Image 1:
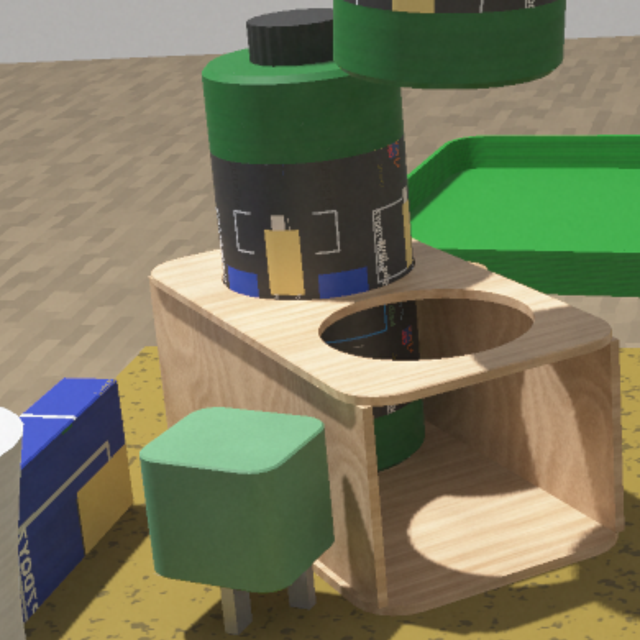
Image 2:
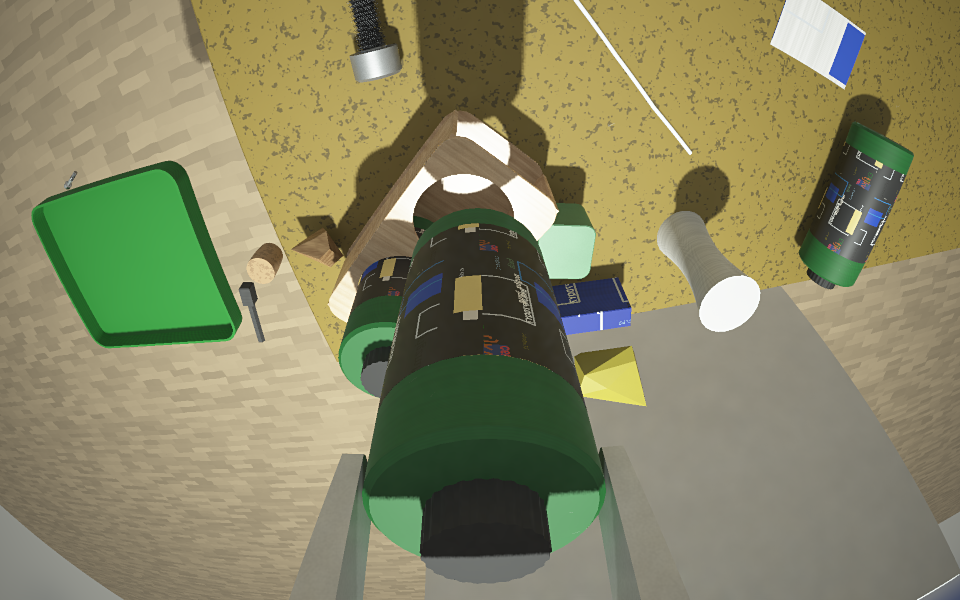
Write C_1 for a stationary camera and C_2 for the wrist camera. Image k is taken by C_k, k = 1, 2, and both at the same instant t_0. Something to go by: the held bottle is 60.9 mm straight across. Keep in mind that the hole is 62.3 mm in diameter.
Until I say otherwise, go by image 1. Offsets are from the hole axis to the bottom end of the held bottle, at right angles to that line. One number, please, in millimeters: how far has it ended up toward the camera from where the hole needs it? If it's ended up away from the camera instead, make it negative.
+12.0 mm
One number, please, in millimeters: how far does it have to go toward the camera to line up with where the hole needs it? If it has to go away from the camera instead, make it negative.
-12.0 mm
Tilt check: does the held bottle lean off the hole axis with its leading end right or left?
left
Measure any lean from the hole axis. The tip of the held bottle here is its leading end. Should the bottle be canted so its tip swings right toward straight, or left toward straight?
Right
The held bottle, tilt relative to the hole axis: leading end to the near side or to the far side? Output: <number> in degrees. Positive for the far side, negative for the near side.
2
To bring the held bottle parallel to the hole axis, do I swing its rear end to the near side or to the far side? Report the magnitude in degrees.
far side, 2°
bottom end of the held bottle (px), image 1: (447, 64)
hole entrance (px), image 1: (425, 322)
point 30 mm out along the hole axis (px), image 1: (419, 222)
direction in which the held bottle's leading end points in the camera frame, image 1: [0.01, 0.92, 0.39]
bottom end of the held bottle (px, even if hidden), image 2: (477, 268)
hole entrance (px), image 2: (463, 221)
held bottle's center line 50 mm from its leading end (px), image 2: (479, 331)
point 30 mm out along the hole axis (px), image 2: (463, 246)
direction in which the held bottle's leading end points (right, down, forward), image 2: [-0.02, -0.52, 0.86]
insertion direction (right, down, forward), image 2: [-0.02, -0.59, 0.81]
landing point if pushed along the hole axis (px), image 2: (475, 200)
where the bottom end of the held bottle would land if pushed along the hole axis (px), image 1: (463, 334)
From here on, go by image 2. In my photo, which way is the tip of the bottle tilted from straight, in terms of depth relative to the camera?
Away from the camera
